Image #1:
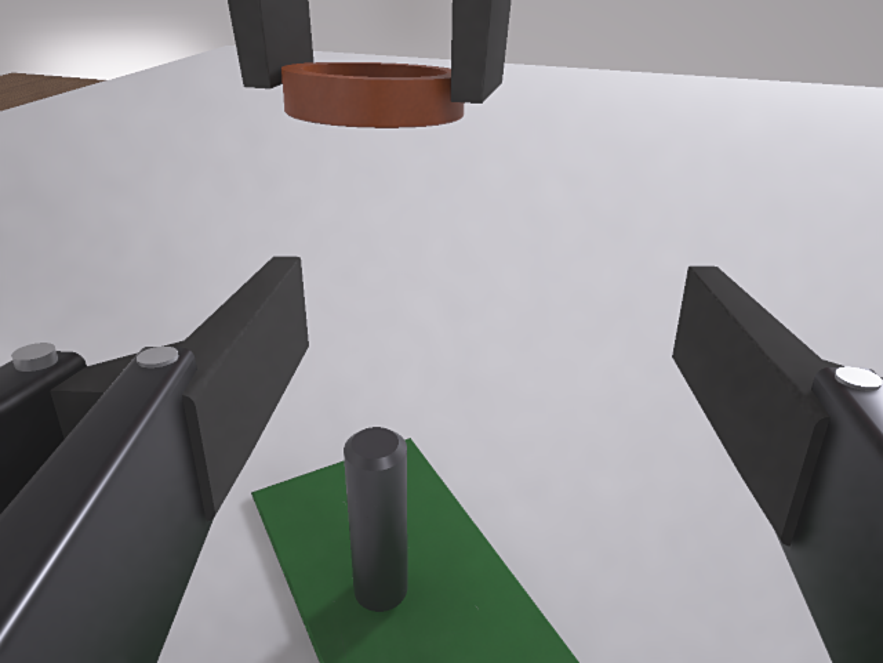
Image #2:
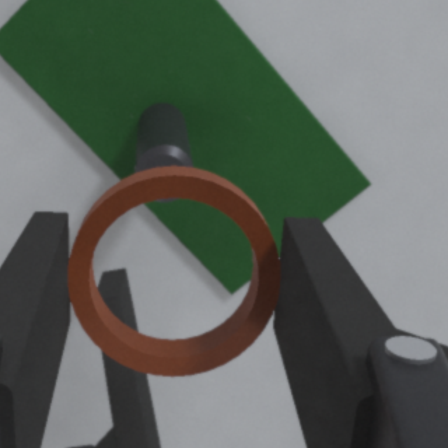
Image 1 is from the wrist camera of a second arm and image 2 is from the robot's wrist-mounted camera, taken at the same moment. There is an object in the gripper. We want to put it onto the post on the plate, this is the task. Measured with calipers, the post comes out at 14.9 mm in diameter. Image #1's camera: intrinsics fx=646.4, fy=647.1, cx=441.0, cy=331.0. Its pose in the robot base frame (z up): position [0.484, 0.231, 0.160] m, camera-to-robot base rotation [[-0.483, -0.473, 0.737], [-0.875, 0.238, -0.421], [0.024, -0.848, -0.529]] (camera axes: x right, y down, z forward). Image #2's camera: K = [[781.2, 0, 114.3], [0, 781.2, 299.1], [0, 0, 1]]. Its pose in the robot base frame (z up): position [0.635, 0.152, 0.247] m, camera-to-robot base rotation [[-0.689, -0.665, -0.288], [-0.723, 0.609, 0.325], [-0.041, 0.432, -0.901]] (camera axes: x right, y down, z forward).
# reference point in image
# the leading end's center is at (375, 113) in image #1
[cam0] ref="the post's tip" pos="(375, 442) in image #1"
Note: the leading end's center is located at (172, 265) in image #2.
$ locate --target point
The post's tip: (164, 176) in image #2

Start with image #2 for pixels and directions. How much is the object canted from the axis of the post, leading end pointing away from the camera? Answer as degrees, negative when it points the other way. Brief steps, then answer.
If it were straight, the object would be seen about 23° from end-on
It's seen about 18° from end-on
Its rear end leans 23 - 18 = 5° towards the camera, so its leading end points away from the camera
=> 5
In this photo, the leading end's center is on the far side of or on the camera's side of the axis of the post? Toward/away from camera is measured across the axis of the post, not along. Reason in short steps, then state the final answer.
Image #2: leading end at (172, 265), post at (164, 176)
Image #1: leading end at (375, 113), post at (375, 442)
Let g be the gap along the axis, d the offset away from image #2's camera, and s the offset to the right in image #2
s ≈ 0.5 mm
In image #2 it looks 14.3 mm out along the axis: 0.29 g + 0.96 d = 14.3
In image #1 it looks 59.2 mm out along the axis: 0.75 g - 0.64 d - 0.18 s = 59.2
Solving: g = 73.0 mm, d = -7.1 mm
=> camera's side
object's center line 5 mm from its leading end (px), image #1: (375, 83)
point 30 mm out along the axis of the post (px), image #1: (370, 333)
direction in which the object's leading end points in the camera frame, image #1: [-0.04, 0.89, 0.45]
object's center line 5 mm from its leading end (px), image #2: (173, 275)
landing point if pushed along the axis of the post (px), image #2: (164, 148)
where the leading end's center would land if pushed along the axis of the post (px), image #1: (384, 423)
